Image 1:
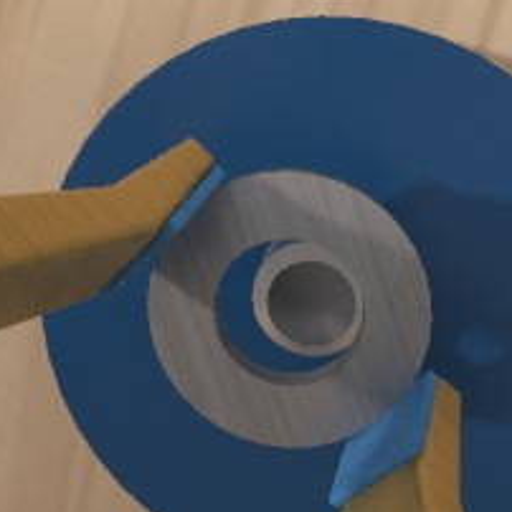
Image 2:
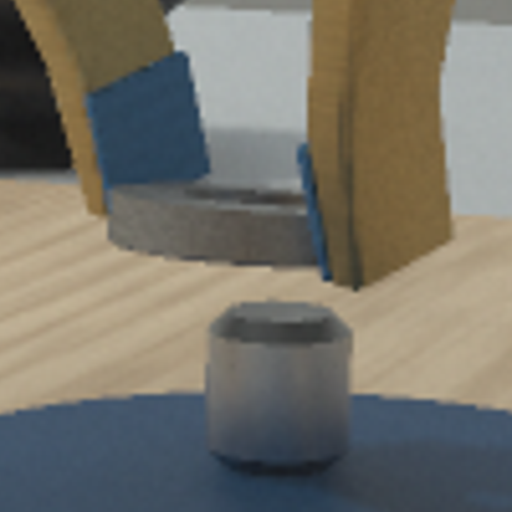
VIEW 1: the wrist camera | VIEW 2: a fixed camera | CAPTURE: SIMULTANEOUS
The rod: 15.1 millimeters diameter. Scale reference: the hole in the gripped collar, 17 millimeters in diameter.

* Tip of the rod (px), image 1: [311, 304]
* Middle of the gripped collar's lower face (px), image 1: [290, 303]
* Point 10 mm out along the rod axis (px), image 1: [307, 328]
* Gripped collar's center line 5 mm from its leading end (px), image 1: [289, 312]
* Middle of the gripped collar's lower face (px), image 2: [261, 250]
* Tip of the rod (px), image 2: [279, 311]
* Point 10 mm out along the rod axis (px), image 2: [281, 215]
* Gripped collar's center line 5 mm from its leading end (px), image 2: [264, 202]
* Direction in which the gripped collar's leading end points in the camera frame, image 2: [-0.06, 1.00, 0.06]
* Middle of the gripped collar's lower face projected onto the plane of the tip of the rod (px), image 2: [260, 307]
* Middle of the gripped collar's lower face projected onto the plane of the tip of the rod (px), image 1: [294, 290]
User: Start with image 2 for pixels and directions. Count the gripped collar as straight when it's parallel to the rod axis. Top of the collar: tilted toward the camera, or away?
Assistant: Away
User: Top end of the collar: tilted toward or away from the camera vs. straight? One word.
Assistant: away
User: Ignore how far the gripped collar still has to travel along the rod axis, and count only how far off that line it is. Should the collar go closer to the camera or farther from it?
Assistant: Closer
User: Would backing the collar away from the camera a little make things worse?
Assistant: Yes
